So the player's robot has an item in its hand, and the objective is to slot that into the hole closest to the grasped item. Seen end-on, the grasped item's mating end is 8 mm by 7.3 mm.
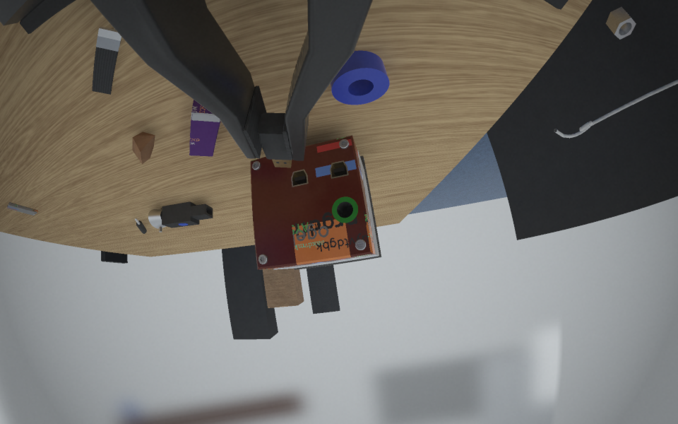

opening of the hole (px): [299, 177]
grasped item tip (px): [283, 160]
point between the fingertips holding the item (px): [277, 137]
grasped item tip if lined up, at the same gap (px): [283, 163]
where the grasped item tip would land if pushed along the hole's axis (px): [299, 175]

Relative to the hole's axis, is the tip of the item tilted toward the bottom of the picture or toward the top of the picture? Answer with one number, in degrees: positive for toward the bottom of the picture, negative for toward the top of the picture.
3.2

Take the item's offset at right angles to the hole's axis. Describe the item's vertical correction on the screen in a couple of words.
Move it down

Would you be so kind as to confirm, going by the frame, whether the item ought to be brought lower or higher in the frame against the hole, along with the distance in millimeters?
Lower, 1 mm

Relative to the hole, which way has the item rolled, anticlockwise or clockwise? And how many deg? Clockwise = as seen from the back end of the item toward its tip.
clockwise, 11.0°

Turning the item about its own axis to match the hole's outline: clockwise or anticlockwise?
anticlockwise

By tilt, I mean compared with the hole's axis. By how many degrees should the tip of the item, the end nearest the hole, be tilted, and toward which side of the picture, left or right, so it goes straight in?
15.4° to the right

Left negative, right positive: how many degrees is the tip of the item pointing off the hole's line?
-15.4°
